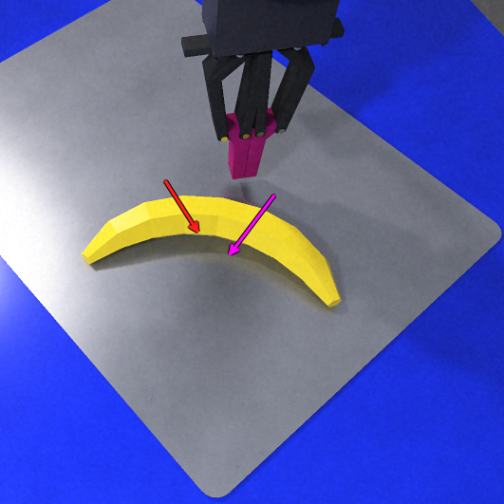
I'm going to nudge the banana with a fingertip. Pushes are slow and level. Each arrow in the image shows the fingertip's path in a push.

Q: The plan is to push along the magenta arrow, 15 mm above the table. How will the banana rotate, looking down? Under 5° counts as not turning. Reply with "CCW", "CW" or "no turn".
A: CW
